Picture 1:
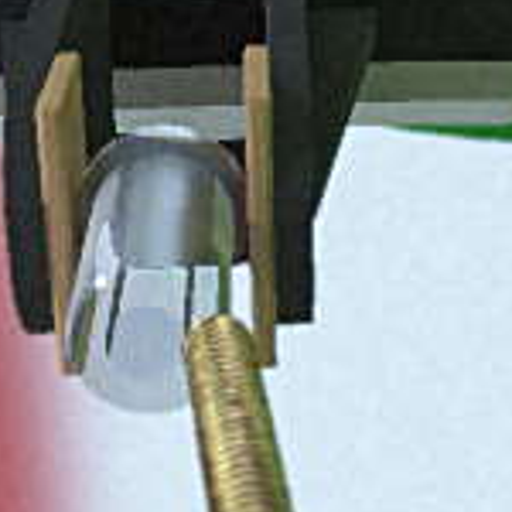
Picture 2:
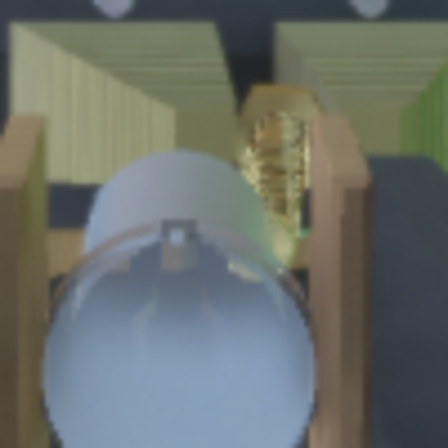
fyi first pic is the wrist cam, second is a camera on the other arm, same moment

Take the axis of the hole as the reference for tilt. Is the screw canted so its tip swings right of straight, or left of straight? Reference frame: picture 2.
Left
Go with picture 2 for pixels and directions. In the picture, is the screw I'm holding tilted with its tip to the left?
Yes
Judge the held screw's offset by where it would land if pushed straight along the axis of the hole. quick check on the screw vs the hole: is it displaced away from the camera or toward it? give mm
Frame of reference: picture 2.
away from the camera, 2 mm
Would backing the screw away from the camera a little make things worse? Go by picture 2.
Yes
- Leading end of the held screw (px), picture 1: [218, 344]
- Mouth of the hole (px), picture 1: [147, 344]
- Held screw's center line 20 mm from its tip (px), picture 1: [248, 499]
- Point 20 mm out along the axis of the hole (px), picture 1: [130, 495]
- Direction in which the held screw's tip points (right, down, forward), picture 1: [-0.16, -0.50, 0.85]
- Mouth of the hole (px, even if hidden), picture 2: [179, 239]
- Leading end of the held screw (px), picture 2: [257, 246]
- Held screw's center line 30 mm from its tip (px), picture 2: [279, 145]
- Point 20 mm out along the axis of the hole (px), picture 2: [179, 167]
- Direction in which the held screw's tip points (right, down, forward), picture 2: [-0.10, 0.11, -0.99]
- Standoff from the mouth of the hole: 3 mm
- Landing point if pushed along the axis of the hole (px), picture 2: [258, 258]
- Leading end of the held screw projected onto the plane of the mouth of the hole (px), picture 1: [219, 325]
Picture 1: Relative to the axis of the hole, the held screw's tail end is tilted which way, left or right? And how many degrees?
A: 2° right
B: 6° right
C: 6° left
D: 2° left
B
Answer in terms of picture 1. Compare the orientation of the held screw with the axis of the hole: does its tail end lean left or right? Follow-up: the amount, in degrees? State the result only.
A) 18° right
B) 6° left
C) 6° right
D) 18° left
C
